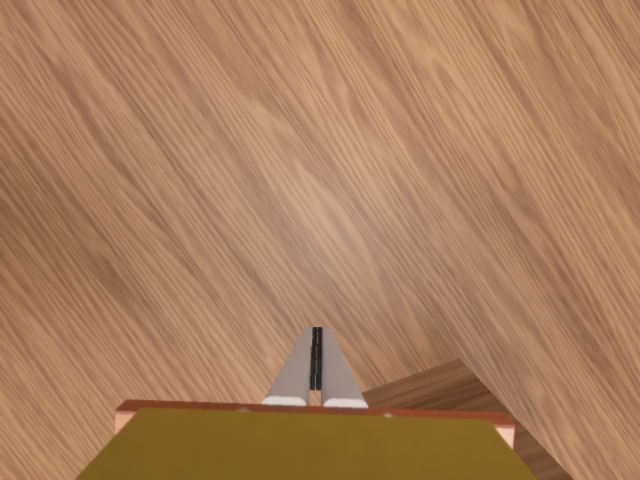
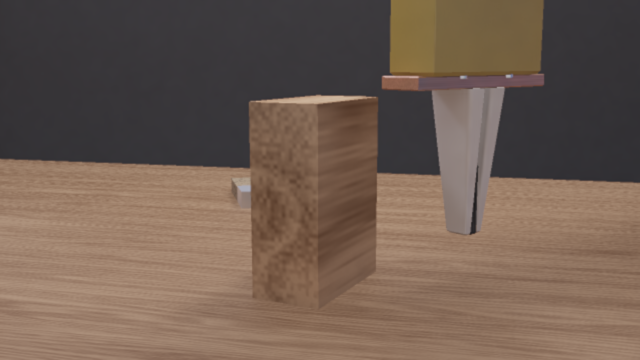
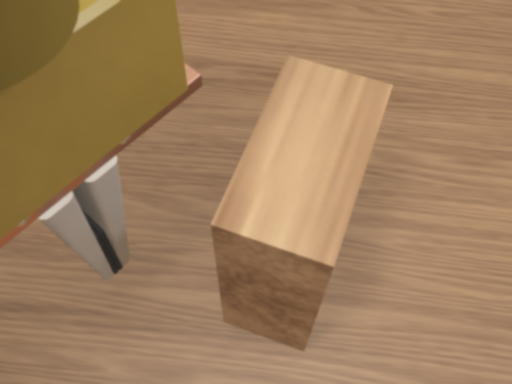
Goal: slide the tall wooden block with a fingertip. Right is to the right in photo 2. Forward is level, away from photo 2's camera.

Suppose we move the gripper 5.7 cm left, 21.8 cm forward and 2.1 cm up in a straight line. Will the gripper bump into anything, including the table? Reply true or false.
false
